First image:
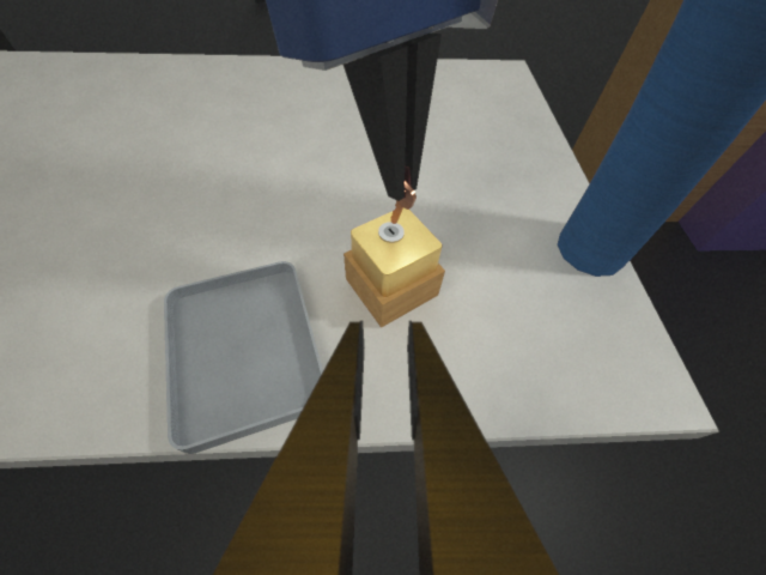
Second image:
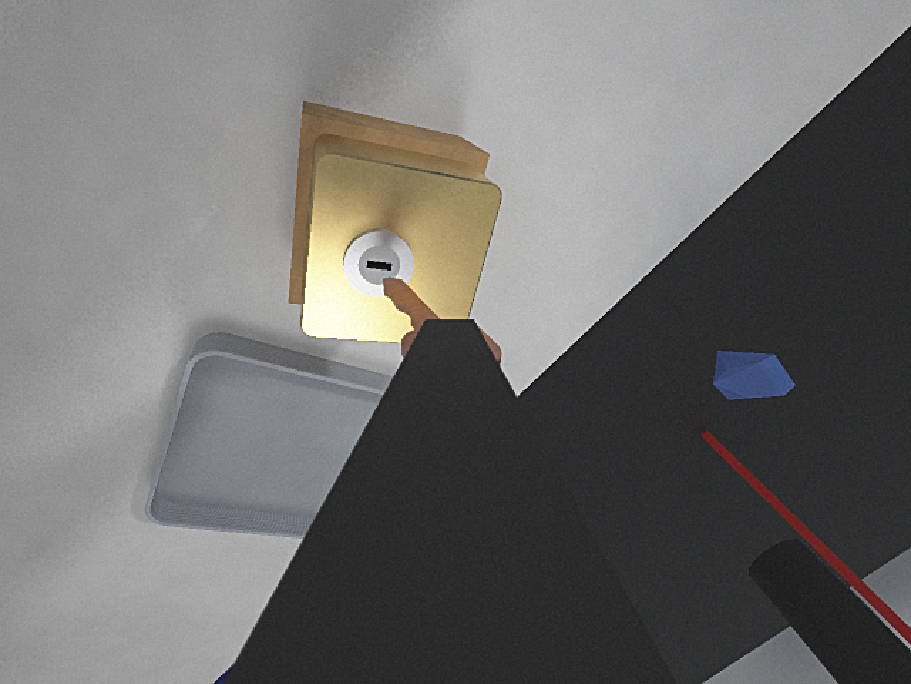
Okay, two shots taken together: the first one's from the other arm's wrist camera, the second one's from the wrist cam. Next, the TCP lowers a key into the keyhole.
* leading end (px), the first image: x=392, y=222
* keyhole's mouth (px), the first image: x=391, y=231
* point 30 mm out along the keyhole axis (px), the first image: x=393, y=206
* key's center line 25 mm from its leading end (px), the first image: x=398, y=205
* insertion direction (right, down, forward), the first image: [-0.04, 0.57, 0.82]
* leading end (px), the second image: x=386, y=281
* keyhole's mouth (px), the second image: x=379, y=265
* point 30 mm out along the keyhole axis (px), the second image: x=392, y=307
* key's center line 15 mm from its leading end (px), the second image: x=406, y=303
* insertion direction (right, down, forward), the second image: [-0.25, -0.52, 0.82]
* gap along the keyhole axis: 0.012 m
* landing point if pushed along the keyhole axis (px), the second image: x=381, y=265
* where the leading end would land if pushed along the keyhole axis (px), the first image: x=391, y=231
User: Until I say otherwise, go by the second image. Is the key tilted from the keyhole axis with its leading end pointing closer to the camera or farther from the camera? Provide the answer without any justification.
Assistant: closer
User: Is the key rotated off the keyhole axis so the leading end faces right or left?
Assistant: left
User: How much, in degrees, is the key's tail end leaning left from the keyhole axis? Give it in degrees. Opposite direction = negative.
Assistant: -13.6
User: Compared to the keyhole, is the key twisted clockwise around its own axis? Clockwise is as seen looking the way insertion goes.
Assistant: no
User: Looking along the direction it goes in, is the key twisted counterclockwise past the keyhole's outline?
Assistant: Yes.
